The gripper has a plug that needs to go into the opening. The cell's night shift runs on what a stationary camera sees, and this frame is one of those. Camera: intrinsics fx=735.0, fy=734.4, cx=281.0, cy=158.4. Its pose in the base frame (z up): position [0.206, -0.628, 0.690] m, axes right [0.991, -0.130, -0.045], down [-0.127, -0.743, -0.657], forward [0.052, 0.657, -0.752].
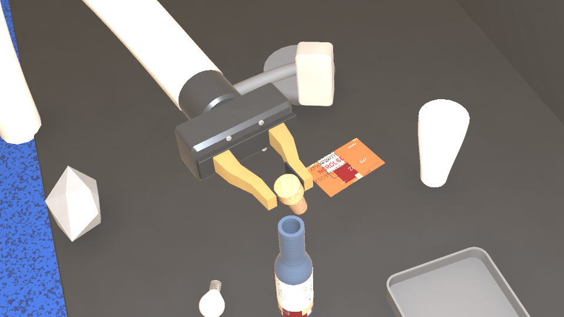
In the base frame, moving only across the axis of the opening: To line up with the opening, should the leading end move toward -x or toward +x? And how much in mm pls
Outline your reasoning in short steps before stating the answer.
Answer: Move to the right ≈ -8.7 mm, along [0.99, -0.10, 0.00]
Move away from the viewer ≈ -4.9 mm, along [0.10, 0.99, 0.00]
x: -8.7 × 0.99 + -4.9 × 0.1 = -9.1 mm
Answer: -x, 9.1 mm
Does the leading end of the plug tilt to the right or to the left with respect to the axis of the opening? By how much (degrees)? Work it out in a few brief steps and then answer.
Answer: Leading end at (299, 207)
30 mm back along its center line: (290, 191)
If it were straight, that would be at (298, 186)
The difference has a component of 8.8 px to the left
At about 1.16 px/mm, that's 8.8 / 1.16 = 7.6 mm
Its upper end leans asin(7.6 / 30) = 15° that way, so its leading end points to the right
Answer: right, 15 deg
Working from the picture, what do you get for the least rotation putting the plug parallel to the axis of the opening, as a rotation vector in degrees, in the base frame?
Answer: [-7, 16, 0]
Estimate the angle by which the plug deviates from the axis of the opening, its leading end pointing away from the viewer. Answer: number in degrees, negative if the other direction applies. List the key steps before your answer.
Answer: Leading end at (299, 207)
30 mm back along its center line: (290, 191)
If it were straight, that would be at (298, 186)
The difference has a component of 4.0 px toward the viewer
At about 0.9 px/mm, that's 4.0 / 0.9 = 4.4 mm
Its upper end leans asin(4.4 / 30) = 8° that way, so its leading end points away from the viewer
Answer: 8
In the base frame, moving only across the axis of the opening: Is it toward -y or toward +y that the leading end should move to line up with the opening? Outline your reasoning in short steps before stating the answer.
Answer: Move to the right ≈ -8.7 mm, along [0.99, -0.10, 0.00]
Move away from the viewer ≈ -4.9 mm, along [0.10, 0.99, 0.00]
y: -8.7 × -0.1 + -4.9 × 0.99 = -4.0 mm
Answer: -y
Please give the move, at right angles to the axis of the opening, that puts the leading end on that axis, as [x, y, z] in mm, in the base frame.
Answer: [-9.1, -4.0, 0.0]
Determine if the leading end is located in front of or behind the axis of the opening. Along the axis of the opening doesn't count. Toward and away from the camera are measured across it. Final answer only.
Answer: behind
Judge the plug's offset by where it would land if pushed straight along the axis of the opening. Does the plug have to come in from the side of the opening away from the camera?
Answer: Yes
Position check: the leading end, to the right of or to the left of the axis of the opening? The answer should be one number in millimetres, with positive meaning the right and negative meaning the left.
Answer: 8.7
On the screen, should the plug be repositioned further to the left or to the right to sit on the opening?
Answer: It should be repositioned further to the left.
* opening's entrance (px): (291, 226)
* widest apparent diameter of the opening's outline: 19 px
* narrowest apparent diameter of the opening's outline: 15 px
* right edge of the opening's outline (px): (300, 225)
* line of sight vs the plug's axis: 32 deg
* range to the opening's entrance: 67.4 cm
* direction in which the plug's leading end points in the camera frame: [0.29, 0.50, 0.81]
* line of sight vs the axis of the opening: 36 deg
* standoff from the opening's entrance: 21.1 mm
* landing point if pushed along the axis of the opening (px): (300, 221)
